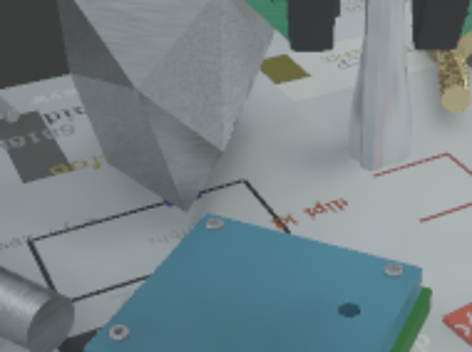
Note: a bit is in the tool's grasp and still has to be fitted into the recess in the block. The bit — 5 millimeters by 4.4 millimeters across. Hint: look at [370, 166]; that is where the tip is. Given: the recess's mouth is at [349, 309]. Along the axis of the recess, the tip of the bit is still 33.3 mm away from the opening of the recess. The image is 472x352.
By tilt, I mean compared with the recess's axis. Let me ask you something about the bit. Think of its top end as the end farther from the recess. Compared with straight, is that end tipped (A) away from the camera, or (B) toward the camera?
A

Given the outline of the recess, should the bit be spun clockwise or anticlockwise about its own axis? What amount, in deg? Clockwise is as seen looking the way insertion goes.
Unclear from this view: probably between 25° clockwise and 14° anticlockwise. I'd look again from closer, or from another side.

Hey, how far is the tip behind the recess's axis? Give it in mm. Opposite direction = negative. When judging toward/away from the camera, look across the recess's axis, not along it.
7

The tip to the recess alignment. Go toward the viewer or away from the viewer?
toward
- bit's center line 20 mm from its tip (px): [374, 79]
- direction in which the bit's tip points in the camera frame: [-0.03, 0.84, 0.55]
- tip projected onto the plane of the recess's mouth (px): [366, 288]
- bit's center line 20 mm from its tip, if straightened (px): [373, 81]
